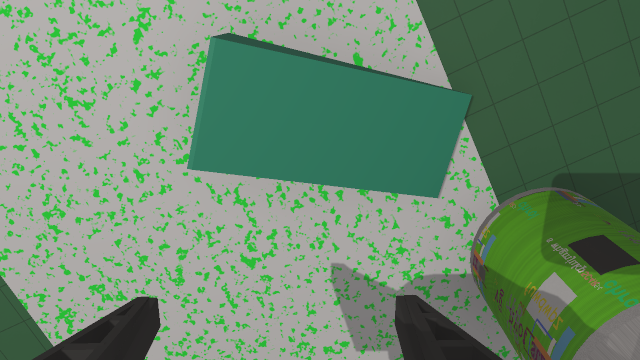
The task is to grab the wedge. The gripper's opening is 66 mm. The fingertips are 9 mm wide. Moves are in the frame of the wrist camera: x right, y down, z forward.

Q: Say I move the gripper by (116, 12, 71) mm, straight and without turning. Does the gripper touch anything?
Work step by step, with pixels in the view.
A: Path of the gripper's tip: (277, 310) to (571, 298)
Height above the table: 121 mm to 59 mm
After 63 mm, a finger hits the can at (591, 353).
Answer: Yes
